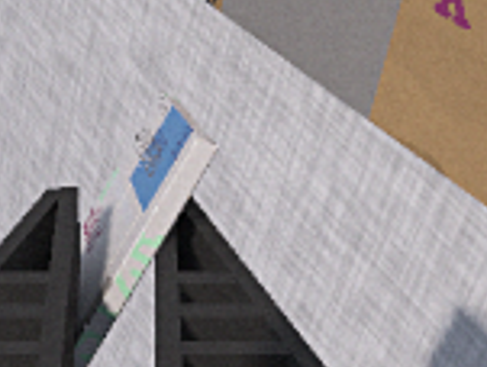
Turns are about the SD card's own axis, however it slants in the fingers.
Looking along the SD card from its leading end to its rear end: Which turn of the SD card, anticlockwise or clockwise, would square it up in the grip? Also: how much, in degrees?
Clockwise, 31°
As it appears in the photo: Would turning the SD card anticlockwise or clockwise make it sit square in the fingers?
Anticlockwise
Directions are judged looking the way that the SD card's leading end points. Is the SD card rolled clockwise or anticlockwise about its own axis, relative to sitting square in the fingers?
Clockwise
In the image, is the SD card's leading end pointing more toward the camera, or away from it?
Away
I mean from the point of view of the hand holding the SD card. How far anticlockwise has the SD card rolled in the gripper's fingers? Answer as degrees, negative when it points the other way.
-31
